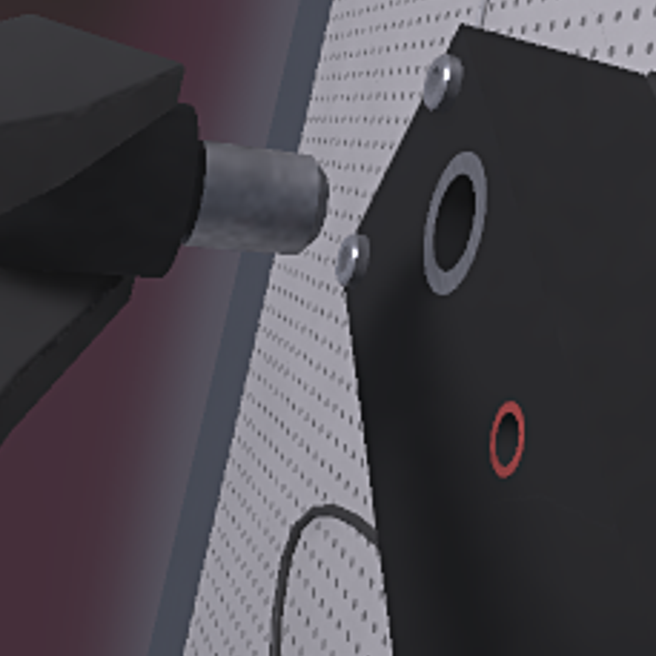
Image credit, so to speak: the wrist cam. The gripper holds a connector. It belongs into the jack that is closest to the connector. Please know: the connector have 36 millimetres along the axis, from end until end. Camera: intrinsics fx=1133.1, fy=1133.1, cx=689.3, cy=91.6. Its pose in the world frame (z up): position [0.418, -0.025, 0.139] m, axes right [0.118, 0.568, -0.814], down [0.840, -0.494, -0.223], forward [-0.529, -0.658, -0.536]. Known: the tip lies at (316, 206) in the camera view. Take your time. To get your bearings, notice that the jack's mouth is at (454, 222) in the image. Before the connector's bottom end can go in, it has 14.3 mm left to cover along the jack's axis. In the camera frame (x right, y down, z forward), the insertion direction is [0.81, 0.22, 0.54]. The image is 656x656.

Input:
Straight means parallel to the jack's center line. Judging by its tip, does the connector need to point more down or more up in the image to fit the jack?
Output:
down
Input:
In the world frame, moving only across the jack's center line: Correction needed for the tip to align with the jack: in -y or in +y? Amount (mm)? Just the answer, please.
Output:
+y, 2.6 mm
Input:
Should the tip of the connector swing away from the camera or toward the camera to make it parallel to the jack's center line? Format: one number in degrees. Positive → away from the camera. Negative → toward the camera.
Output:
-1
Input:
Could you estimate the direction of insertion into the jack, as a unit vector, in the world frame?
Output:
[0.00, 0.00, -1.00]
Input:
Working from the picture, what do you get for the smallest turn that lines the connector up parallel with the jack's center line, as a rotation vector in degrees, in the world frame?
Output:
[0, -3, 0]
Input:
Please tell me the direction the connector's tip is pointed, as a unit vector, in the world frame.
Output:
[-0.06, 0.01, -1.00]
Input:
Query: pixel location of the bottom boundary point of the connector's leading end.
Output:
(311, 241)
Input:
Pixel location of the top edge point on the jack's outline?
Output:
(463, 173)
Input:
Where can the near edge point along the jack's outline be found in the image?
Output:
(473, 225)
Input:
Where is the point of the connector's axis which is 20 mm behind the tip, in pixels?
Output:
(106, 182)
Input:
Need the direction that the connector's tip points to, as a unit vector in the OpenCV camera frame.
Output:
[0.81, 0.17, 0.56]
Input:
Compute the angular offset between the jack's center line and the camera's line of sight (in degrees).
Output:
68 degrees
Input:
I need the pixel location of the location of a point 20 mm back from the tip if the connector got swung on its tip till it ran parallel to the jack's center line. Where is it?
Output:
(108, 171)
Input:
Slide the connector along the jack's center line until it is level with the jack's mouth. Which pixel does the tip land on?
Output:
(444, 228)
